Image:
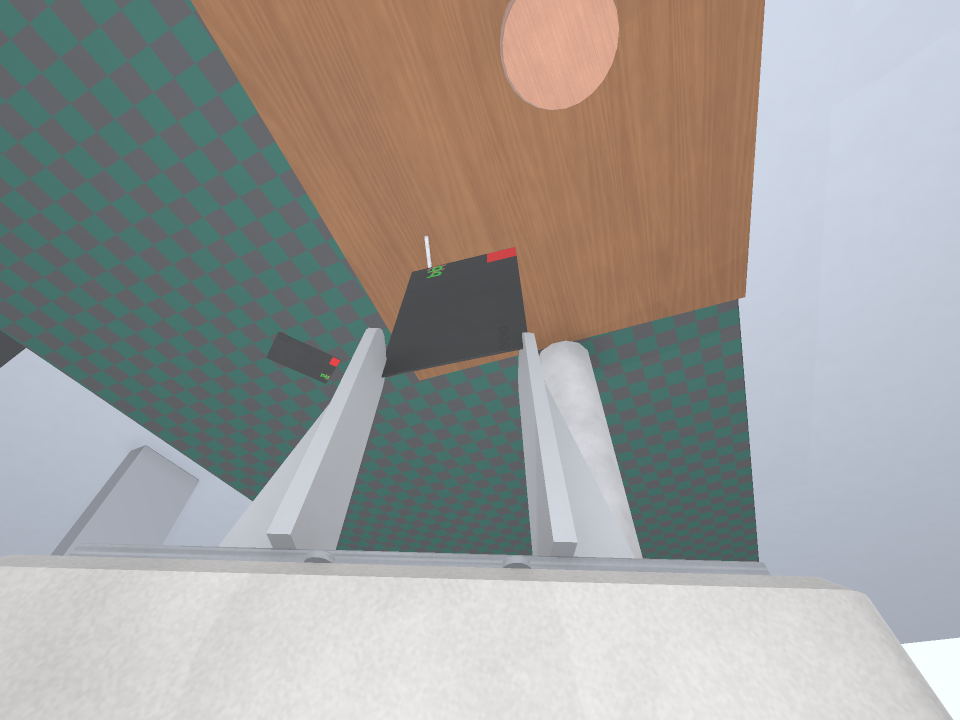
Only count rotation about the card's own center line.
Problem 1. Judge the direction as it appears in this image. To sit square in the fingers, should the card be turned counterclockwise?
No
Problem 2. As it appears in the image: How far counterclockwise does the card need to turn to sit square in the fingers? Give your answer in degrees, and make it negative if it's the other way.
-16
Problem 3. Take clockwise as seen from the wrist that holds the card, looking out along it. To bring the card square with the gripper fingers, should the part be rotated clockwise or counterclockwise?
Clockwise
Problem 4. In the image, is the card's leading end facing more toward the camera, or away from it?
Away
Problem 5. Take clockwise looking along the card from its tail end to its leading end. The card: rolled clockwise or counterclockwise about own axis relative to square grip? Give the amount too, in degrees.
Counterclockwise, 16°
